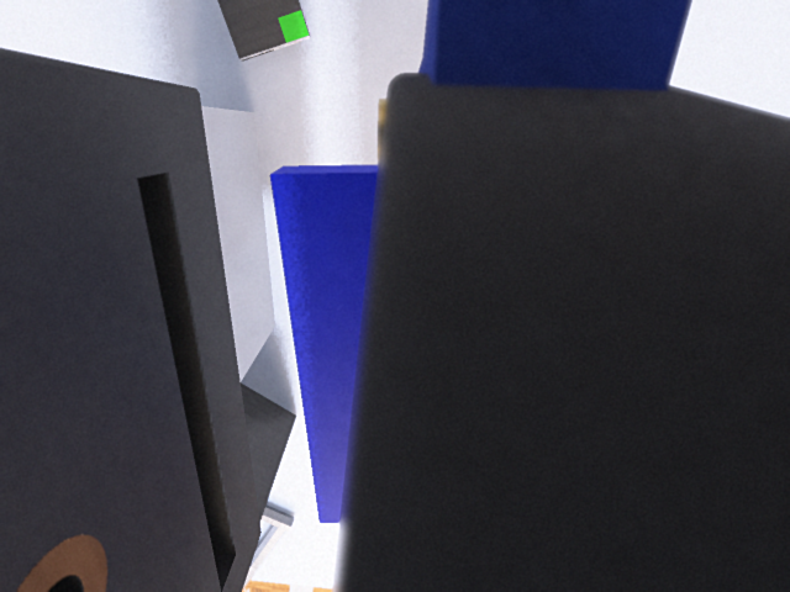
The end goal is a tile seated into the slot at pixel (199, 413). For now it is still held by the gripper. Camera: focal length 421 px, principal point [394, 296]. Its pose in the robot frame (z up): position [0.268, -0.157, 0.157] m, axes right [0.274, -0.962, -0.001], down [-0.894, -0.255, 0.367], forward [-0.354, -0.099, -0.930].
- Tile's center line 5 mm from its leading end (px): [335, 373]
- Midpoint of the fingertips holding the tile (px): [448, 353]
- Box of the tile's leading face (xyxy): [269, 165, 324, 523]
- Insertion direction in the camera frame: [-1.00, -0.01, 0.00]
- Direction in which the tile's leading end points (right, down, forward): [-1.00, 0.01, 0.02]
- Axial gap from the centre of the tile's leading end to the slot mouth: 12 mm
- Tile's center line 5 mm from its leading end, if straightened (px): [336, 374]
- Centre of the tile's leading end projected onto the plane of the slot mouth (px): [225, 372]
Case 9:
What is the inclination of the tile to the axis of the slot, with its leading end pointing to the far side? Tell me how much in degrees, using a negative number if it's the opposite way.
1.6
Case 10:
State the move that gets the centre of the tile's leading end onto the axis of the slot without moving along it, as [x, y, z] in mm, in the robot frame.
[-0.4, -0.1, 9.5]
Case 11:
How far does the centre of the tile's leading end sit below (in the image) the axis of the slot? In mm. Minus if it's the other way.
-6
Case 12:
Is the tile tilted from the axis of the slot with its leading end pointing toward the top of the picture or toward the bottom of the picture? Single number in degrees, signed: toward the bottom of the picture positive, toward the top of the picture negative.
0.9
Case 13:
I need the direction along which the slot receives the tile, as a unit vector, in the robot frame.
[-0.26, 0.97, 0.00]
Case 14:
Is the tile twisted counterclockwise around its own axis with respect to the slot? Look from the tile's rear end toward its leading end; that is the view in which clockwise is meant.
Yes
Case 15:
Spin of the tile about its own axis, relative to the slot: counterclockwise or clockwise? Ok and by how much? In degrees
4.3 degrees counterclockwise
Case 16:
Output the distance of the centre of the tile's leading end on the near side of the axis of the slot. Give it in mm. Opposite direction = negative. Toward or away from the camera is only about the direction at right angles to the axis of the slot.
-8
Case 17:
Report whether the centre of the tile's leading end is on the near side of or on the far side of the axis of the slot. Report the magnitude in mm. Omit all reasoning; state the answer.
8 mm to the far side
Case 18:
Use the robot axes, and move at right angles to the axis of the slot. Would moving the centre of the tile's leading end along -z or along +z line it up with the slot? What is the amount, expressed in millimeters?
9 mm +z
